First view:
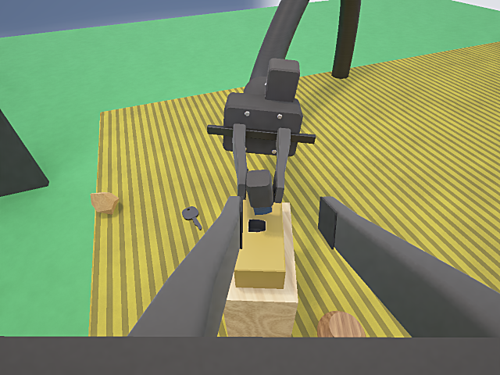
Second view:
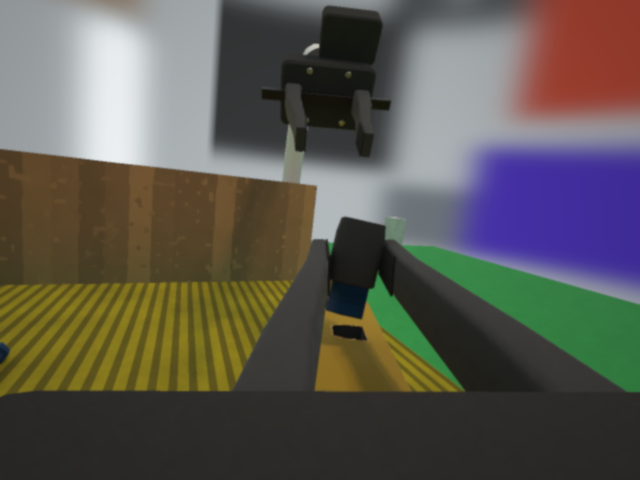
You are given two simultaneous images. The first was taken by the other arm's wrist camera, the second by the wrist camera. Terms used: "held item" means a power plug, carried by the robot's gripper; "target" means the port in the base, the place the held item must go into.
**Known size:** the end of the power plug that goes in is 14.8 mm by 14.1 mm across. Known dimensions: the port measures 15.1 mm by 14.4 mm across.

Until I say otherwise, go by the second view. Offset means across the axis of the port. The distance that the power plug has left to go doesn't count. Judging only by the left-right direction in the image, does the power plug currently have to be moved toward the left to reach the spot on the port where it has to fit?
No
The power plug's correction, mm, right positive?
4 mm
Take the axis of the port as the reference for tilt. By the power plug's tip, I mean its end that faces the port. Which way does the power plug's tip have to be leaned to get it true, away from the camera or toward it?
Away
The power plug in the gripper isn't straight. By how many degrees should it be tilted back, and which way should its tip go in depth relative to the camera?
8°, tip away from the camera
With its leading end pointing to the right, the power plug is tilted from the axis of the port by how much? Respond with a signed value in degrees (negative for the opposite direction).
-6
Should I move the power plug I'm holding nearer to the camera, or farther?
I should move it farther.
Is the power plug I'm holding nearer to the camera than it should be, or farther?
It's nearer than it should be.
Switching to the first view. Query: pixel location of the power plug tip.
(263, 208)
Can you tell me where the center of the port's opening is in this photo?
(257, 225)
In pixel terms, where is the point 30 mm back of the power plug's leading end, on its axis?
(259, 185)
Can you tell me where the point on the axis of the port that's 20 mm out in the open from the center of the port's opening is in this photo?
(256, 210)
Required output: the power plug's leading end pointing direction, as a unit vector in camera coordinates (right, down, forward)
[0.15, 0.63, 0.76]
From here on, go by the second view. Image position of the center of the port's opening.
(348, 331)
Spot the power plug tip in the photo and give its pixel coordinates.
(342, 311)
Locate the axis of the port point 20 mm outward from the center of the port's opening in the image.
(354, 290)
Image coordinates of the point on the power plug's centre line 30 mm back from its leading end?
(357, 242)
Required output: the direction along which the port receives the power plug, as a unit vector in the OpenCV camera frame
[-0.11, 0.98, 0.14]
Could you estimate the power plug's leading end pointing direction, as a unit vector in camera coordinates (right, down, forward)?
[-0.22, 0.97, 0.01]
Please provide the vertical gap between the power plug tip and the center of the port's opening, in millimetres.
13 mm
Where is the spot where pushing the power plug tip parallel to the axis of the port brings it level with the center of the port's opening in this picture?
(338, 340)
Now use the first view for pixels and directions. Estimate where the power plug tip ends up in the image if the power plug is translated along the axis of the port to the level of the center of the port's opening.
(263, 217)
